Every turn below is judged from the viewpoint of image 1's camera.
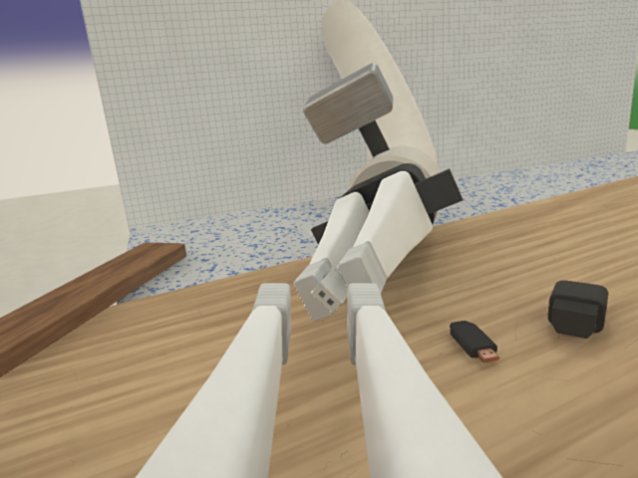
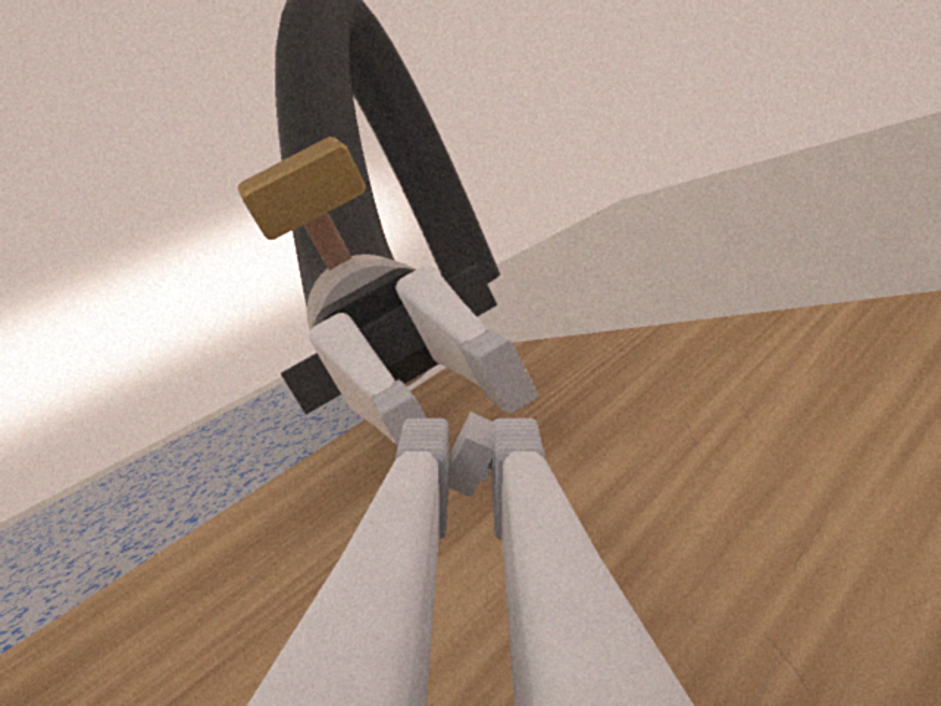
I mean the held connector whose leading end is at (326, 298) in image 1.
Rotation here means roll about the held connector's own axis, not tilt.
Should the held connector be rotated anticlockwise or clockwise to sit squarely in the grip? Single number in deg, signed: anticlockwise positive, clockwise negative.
-24

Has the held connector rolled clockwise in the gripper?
no

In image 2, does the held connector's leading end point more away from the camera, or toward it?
away
